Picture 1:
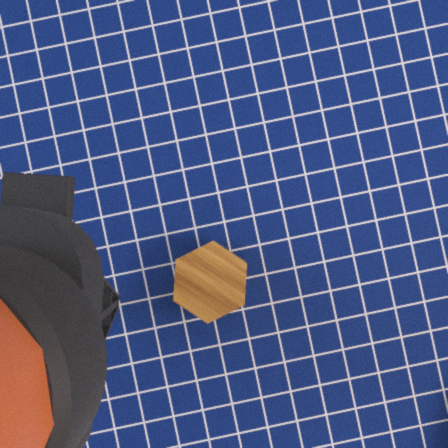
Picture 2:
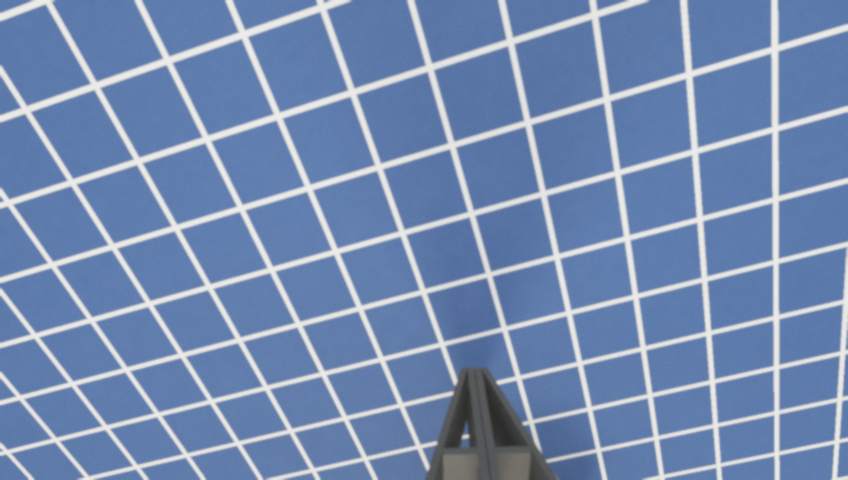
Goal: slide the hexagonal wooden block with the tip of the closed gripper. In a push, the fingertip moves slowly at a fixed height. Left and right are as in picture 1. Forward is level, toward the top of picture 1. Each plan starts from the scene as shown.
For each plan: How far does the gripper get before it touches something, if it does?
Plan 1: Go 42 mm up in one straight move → All the way
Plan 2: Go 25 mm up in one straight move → All the way
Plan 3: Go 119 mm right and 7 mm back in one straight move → About 31 mm
